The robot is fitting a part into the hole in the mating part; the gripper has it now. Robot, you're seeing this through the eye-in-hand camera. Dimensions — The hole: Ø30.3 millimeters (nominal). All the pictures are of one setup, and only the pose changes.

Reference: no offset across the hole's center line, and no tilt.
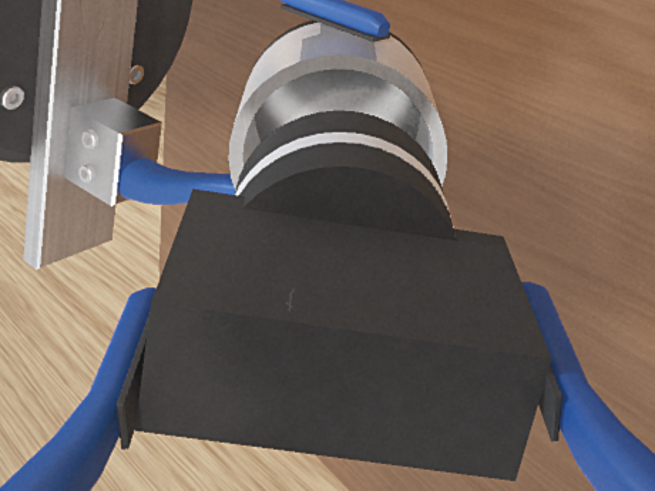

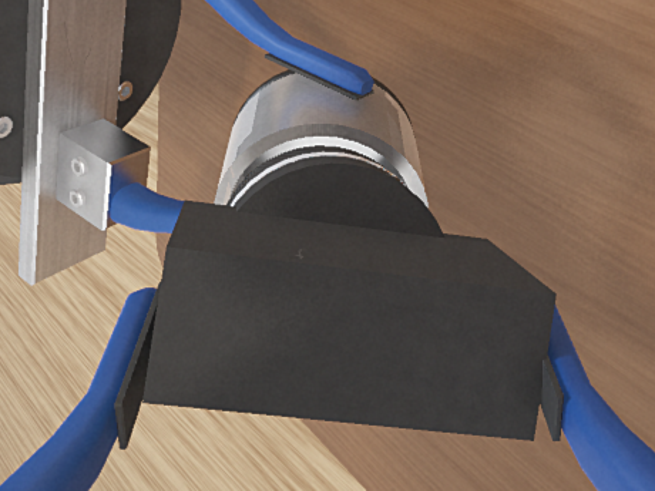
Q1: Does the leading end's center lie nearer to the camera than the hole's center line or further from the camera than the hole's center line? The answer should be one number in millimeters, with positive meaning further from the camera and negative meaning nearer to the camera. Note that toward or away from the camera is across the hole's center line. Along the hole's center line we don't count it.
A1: -3.8
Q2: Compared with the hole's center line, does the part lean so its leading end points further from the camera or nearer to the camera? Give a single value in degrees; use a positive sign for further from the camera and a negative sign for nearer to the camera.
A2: +21
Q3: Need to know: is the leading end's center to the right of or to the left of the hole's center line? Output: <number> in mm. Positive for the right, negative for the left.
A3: -0.6
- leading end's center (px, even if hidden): (316, 240)

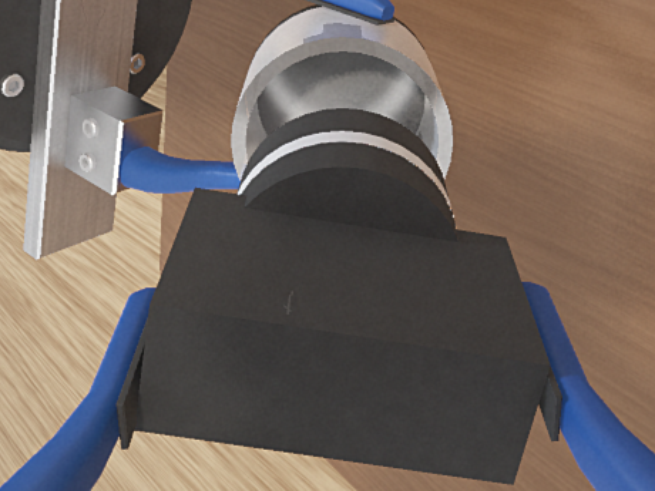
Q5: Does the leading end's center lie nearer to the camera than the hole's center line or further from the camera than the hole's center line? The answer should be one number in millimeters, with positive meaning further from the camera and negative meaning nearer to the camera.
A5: +2.5
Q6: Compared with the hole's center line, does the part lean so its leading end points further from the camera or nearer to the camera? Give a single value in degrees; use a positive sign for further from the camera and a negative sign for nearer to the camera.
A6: -1
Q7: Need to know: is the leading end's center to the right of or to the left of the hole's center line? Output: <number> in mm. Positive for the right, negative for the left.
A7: -0.1
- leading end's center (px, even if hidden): (342, 188)

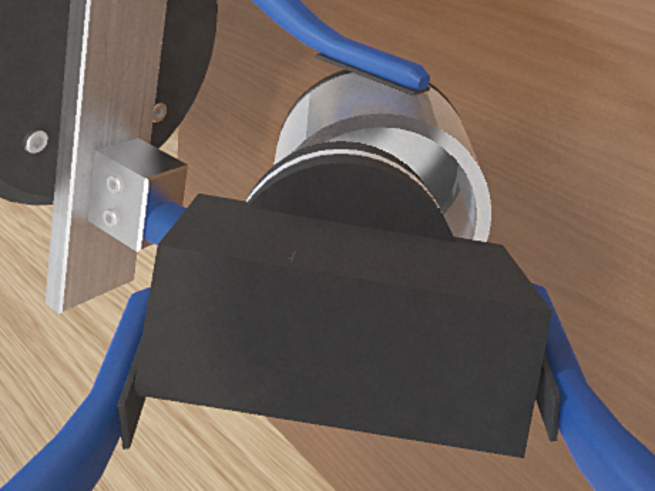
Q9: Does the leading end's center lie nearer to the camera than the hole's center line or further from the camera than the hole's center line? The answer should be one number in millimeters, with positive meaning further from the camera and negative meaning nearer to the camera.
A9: -1.0
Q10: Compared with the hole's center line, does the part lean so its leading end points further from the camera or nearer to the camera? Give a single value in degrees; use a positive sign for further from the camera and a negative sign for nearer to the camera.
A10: +14
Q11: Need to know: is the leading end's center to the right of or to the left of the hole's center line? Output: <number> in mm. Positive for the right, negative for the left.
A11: -6.0
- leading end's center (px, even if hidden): (340, 234)

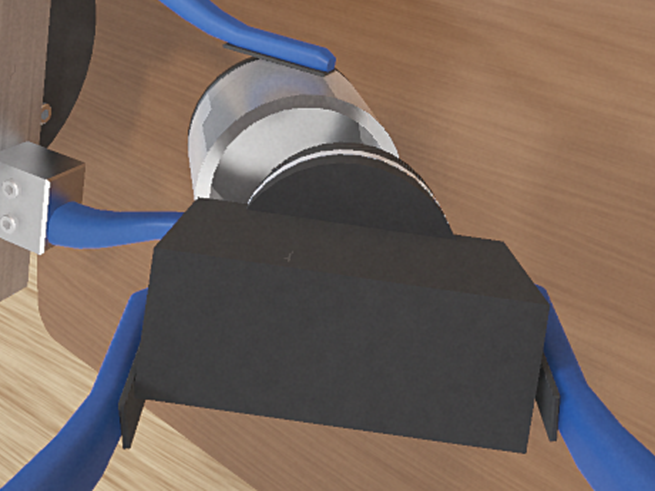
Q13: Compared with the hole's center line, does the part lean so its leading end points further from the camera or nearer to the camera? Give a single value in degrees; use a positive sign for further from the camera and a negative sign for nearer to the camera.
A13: +19
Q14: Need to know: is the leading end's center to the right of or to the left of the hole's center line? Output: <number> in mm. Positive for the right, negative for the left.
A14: +3.4
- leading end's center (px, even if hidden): (343, 235)

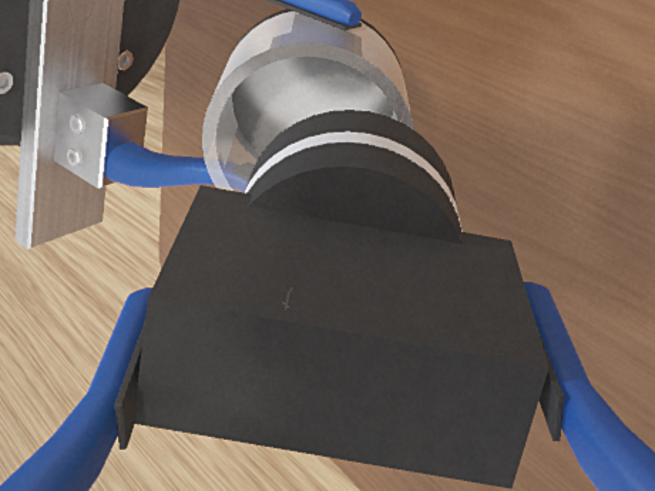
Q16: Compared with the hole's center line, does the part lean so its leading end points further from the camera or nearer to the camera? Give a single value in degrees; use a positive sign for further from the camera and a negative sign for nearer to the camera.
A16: 0
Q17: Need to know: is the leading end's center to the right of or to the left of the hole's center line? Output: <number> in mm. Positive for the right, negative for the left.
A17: +7.0
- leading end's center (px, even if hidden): (351, 190)

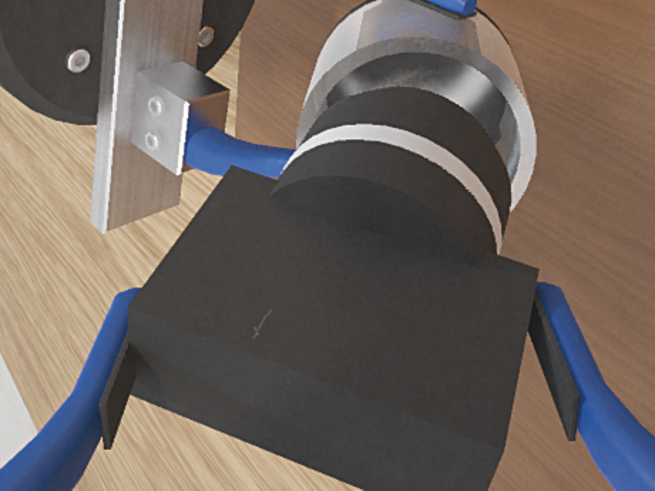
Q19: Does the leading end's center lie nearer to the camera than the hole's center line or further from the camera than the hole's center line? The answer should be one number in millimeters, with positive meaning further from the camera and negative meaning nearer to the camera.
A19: -0.3
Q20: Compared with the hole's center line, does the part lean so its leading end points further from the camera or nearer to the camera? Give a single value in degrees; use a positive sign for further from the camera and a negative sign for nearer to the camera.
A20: -10
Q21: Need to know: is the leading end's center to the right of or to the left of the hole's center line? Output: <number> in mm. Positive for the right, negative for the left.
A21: -0.2
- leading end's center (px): (413, 159)
